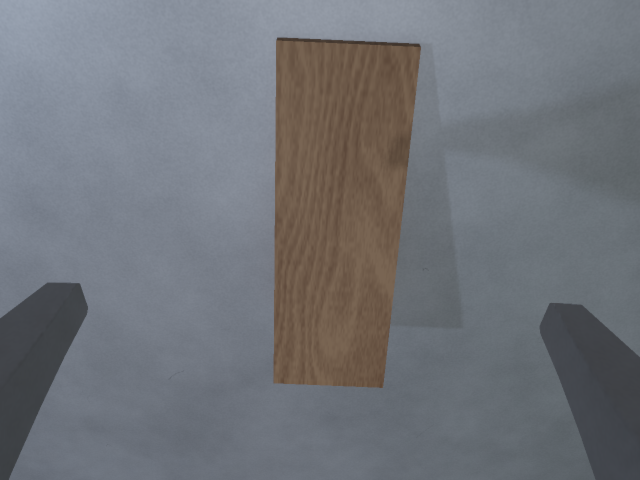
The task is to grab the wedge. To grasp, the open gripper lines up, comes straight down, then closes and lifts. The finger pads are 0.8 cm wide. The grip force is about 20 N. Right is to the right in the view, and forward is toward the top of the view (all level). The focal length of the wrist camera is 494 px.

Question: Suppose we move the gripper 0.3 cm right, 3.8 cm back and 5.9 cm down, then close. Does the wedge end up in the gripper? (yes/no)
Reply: yes

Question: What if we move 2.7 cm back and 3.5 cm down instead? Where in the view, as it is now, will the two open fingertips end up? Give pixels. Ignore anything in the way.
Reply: (165, 279) and (472, 292)

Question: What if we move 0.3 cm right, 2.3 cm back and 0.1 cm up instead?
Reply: (128, 380) and (530, 396)
